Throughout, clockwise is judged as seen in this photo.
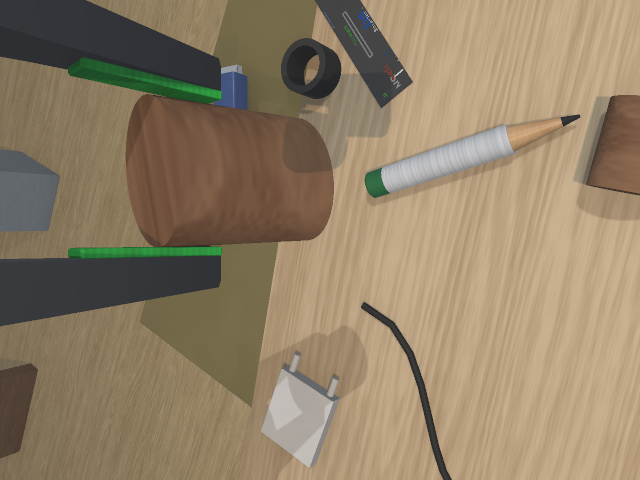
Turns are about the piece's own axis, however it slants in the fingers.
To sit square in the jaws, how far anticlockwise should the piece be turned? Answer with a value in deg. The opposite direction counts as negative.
-17
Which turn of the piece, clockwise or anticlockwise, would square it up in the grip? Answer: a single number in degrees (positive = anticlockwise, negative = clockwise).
-17
